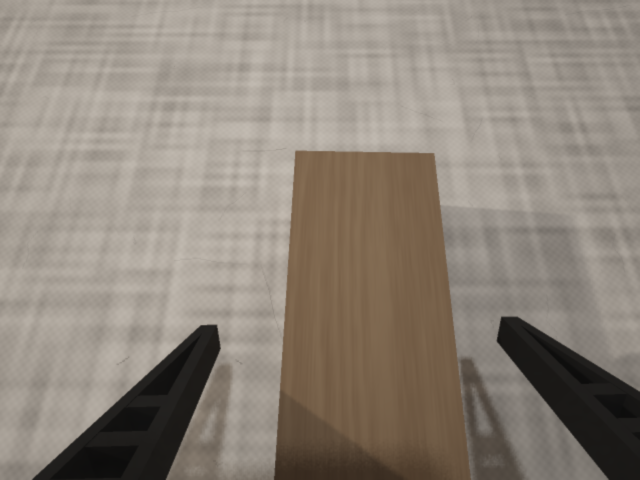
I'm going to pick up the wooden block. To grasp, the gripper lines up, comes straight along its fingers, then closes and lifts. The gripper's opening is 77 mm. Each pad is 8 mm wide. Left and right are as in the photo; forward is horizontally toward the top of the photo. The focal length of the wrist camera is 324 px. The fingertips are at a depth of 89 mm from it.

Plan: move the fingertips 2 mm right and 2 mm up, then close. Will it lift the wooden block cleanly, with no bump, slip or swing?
Yes

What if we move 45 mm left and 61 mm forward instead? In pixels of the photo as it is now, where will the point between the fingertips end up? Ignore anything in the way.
(218, 147)

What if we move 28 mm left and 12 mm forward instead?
(258, 288)

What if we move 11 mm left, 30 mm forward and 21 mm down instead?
(321, 251)

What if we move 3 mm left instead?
(346, 332)
